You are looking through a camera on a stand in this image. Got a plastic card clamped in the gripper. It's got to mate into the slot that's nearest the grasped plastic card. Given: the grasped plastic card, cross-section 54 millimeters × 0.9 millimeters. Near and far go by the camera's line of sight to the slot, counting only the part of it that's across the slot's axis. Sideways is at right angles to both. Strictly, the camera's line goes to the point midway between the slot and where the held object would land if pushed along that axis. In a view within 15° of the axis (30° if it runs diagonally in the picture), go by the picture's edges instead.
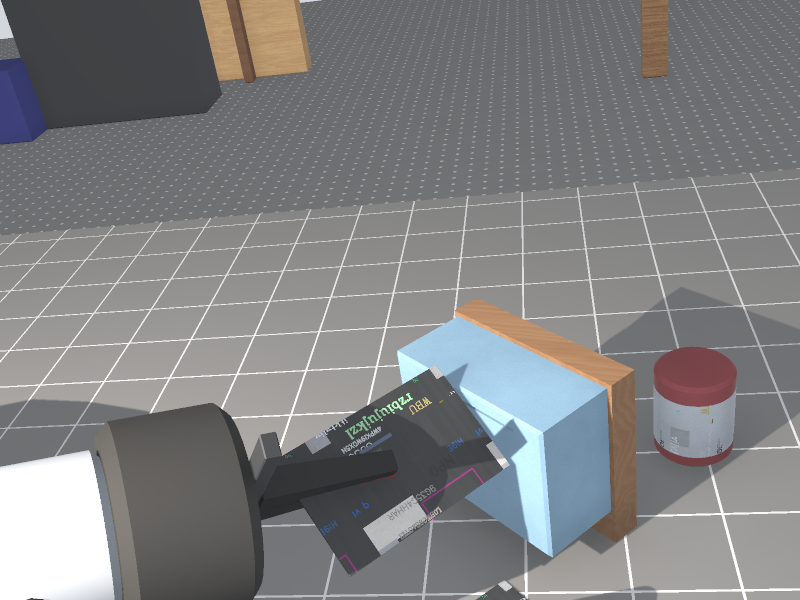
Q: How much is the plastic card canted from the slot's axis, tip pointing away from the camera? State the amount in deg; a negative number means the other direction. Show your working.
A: If it were straight, the plastic card would be seen about 60° from end-on
It's seen about 60° from end-on
Its back end leans 60 - 60 = 0°
=> 0
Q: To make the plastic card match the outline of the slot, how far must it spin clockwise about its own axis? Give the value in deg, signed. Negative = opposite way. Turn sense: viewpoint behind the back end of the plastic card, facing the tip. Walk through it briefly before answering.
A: Across its tip, its midline runs from [437, 367] to [507, 462]
Matched to the slot, that would run from [433, 391] to [514, 438]
So it's rolled about 38° clockwise
=> -38
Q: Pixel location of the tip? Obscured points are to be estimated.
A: [472, 414]
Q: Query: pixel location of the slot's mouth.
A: [468, 405]
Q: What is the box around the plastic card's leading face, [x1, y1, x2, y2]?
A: [437, 367, 508, 462]
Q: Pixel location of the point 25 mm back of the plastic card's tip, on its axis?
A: [428, 442]
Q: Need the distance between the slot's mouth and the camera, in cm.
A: 40.9 cm
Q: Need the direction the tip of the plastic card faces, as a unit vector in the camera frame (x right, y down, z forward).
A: [0.77, -0.41, 0.49]
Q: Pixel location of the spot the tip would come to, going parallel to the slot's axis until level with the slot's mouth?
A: [477, 410]
